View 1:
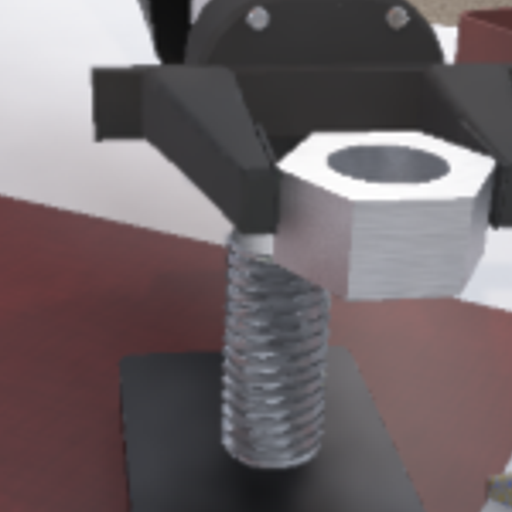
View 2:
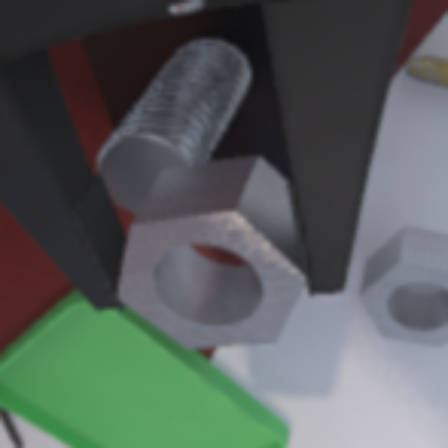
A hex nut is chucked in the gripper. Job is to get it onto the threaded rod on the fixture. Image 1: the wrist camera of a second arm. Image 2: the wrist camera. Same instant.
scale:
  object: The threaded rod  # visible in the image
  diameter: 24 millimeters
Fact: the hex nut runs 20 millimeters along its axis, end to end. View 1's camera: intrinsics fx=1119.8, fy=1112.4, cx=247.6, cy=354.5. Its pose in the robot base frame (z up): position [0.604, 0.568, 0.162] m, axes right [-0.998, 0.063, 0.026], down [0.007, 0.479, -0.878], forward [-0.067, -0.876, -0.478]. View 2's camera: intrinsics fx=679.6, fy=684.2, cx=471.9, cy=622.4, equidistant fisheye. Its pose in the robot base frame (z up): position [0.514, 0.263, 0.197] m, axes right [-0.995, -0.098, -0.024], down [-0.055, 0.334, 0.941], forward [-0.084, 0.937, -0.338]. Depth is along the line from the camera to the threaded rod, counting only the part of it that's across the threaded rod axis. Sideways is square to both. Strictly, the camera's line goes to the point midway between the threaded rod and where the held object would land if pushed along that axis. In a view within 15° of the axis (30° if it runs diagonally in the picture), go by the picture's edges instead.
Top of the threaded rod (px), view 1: (280, 235)
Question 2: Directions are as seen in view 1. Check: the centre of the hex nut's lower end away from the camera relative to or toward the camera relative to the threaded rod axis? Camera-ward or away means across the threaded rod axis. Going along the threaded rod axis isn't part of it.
Toward
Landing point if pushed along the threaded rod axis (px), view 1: (378, 265)
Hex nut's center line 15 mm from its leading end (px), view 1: (385, 189)
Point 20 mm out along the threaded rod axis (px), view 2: (110, 232)
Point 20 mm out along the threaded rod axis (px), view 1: (284, 146)
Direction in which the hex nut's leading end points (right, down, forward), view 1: [-0.02, 0.87, 0.48]
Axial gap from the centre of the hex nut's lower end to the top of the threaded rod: 1.4 mm
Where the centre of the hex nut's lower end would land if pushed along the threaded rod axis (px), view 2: (232, 224)
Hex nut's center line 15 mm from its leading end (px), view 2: (213, 270)
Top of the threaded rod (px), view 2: (142, 177)
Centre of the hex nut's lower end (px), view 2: (230, 228)
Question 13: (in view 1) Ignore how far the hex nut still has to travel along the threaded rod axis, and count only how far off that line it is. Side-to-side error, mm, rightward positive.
20.9 mm
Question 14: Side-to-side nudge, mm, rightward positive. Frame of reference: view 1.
-20.9 mm
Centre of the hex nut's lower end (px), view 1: (379, 258)
